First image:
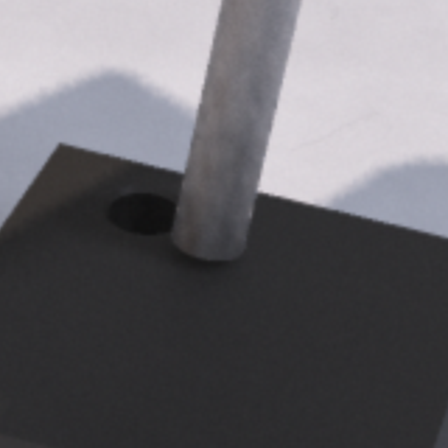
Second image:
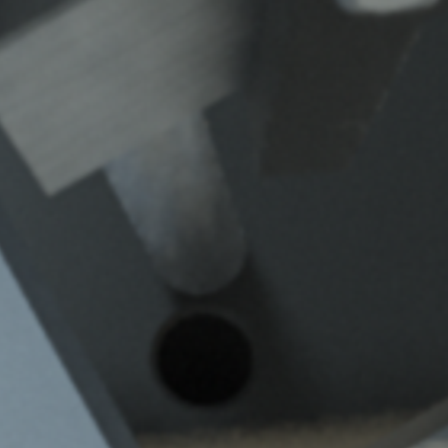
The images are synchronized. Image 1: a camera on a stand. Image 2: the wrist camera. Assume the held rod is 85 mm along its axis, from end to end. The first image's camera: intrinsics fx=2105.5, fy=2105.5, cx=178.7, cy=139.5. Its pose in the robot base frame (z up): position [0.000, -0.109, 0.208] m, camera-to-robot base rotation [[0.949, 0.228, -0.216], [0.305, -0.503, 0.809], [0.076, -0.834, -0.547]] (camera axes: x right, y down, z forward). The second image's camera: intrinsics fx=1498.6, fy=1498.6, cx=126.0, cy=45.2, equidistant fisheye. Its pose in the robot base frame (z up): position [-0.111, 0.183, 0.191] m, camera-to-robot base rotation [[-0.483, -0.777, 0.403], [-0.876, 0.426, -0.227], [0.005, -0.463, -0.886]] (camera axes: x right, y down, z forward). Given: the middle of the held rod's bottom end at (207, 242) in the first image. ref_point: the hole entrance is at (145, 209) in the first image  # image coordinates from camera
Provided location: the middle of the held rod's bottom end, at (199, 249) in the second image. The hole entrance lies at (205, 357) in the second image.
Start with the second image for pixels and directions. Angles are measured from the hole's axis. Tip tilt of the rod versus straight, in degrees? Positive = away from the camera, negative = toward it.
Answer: +3.4°
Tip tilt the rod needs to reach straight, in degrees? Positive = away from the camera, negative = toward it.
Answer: -3.4°
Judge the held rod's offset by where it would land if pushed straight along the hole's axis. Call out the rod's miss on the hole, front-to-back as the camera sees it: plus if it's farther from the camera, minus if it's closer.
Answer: +13.1 mm
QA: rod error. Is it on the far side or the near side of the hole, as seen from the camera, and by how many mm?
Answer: Far side, 13.1 mm
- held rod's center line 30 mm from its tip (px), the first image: (247, 64)
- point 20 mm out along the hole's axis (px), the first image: (154, 101)
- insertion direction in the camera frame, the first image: [-0.08, 0.83, 0.55]
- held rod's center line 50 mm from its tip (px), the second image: (125, 80)
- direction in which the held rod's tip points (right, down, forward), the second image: [0.18, 0.43, 0.88]
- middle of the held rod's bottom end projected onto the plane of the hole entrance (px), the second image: (199, 252)
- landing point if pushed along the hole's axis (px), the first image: (206, 248)
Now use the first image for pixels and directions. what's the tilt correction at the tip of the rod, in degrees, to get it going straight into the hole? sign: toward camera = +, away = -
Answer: -8.7°
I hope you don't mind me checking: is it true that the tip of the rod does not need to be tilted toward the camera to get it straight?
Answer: Yes
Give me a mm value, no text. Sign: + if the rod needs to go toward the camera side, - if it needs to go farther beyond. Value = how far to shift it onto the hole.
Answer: -8.9
